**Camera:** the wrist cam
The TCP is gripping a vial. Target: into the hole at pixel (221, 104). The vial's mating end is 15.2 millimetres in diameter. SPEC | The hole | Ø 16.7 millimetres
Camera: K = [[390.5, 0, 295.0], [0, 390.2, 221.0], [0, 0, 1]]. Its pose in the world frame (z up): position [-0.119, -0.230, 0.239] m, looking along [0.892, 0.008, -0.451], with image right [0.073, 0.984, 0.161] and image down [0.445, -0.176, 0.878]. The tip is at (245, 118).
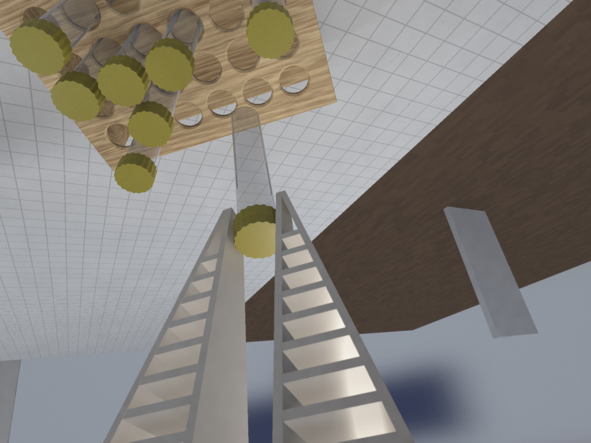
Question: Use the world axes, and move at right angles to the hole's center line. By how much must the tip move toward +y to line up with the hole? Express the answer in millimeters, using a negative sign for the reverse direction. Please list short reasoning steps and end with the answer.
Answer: Move to the right ≈ -13.7 mm, along [0.27, 0.95, 0.15]
Move away from the viewer ≈ 5.9 mm, along [0.91, -0.31, 0.29]
y: -13.7 × 0.95 + 5.9 × -0.31 = -14.8 mm
So: -14.8
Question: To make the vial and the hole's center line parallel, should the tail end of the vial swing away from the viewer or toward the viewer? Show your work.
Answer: Tip at (245, 118)
50 mm back along its center line: (252, 173)
If it were straight, that would be at (242, 176)
The difference has a component of 3.7 px toward the viewer
At about 1.82 px/mm, that's 3.7 / 1.82 = 2.0 mm
Its tail end leans asin(2.0 / 50) = 2° that way, so its tip points away from the viewer
So: away
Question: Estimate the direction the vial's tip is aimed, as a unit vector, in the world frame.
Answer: [0.34, -0.03, -0.94]
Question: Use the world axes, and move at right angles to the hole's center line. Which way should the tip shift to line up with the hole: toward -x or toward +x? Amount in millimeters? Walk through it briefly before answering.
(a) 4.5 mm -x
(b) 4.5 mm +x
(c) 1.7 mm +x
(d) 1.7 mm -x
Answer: Move to the right ≈ -13.7 mm, along [0.27, 0.95, 0.15]
Move away from the viewer ≈ 5.9 mm, along [0.91, -0.31, 0.29]
x: -13.7 × 0.27 + 5.9 × 0.91 = 1.7 mm
So: c
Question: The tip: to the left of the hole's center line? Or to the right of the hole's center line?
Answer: right
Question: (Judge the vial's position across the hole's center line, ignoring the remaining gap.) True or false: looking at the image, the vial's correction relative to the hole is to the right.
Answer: False
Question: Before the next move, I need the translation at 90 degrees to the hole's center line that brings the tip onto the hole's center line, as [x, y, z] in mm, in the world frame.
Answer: [1.7, -14.8, -0.3]
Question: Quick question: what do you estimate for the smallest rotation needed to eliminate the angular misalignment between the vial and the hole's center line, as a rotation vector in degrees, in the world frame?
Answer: [5, 1, 2]
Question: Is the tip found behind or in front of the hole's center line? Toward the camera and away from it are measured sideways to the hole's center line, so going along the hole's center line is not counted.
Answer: in front
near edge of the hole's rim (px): (222, 90)
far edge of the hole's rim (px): (220, 117)
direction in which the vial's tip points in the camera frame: [-0.15, -0.67, 0.73]
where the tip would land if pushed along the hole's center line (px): (246, 98)
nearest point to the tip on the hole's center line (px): (218, 125)
